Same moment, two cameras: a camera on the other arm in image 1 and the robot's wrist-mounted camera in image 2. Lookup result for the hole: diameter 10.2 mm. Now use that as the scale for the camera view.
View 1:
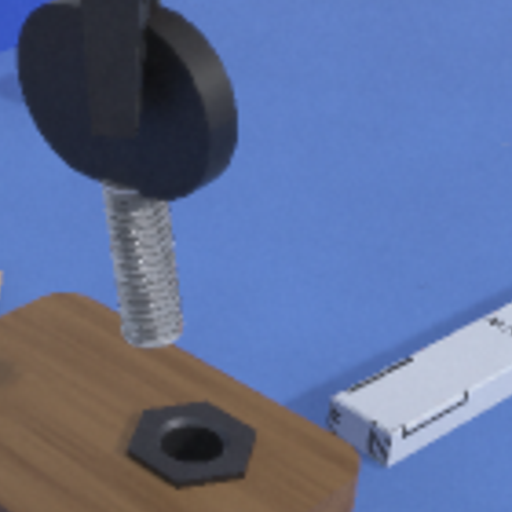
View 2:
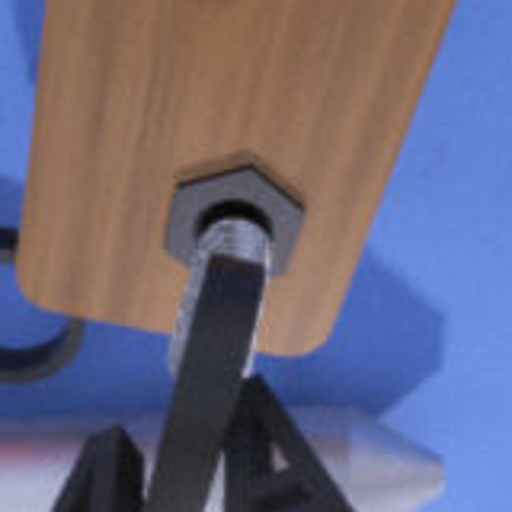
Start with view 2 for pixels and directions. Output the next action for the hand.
Tilt the held thumb screw's tail end 4.4 degrees right and 7.3 degrees farther from the camera, pivoting on its tip. Move the held thumb screw 0.001 m left and 0.009 m farther from the camera. Then push it straight in.
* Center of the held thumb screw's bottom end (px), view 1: [153, 332]
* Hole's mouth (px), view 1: [192, 439]
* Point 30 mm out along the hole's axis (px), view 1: [203, 281]
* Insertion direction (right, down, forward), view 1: [-0.02, 0.84, 0.55]
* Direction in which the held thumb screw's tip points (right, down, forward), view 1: [0.13, 0.84, 0.53]
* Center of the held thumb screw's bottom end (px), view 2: [235, 250]
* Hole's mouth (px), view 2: [232, 233]
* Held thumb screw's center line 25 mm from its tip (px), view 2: [211, 351]
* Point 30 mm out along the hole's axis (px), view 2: [222, 364]
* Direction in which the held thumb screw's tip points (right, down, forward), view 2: [0.20, -0.62, 0.75]
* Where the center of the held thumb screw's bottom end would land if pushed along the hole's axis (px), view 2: [240, 181]
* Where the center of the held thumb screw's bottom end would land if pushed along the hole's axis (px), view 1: [149, 417]
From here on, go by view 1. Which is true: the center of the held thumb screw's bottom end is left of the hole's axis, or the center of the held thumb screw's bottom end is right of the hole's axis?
Left
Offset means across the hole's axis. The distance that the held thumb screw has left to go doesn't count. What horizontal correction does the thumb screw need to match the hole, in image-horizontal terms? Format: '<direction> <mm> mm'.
right 7 mm
